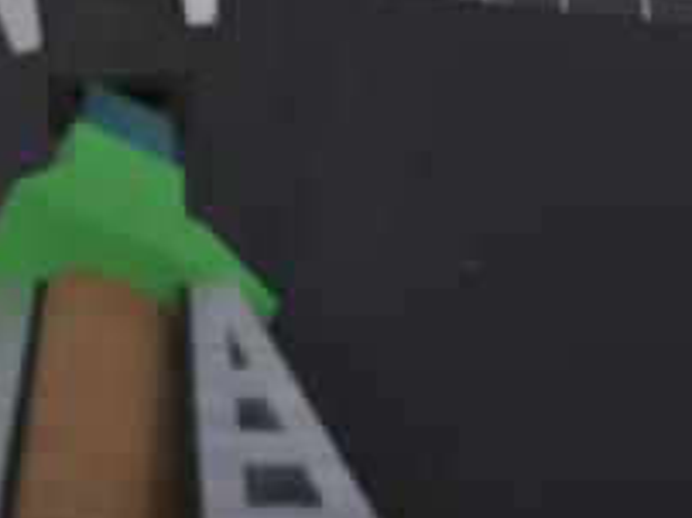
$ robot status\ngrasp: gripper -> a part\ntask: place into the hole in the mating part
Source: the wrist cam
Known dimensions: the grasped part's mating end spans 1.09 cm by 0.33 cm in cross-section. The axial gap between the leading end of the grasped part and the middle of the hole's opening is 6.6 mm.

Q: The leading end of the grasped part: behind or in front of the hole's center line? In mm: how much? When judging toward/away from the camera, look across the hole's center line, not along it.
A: in front, 3 mm
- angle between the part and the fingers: 0 degrees
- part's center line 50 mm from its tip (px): [103, 475]
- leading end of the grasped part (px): [123, 110]
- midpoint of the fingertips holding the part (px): [113, 295]
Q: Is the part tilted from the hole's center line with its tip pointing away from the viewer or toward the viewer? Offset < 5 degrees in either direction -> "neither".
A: neither
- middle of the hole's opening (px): [121, 105]
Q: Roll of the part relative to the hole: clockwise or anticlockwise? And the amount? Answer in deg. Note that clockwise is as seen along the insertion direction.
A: clockwise, 27 degrees
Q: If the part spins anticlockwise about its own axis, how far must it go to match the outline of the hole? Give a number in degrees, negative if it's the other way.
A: 27
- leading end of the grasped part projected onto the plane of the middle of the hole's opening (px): [119, 85]
